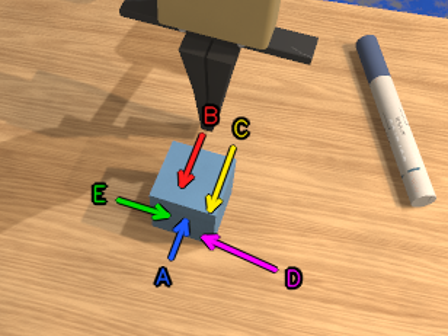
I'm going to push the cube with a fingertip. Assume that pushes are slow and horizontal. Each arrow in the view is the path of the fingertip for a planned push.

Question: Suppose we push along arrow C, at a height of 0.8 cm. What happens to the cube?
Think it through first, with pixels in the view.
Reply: The push goes from [233, 147] to [210, 209].
In the view, it goes mostly down.
The center of mass is at [193, 193]. Projected to the push's height, it's at [192, 203].
The push's line passes right of the center of mass.
Pushing down, right of the center of mass, turns it clockwise.
Answer: It slides, and turns clockwise by about 25° (seen from above).
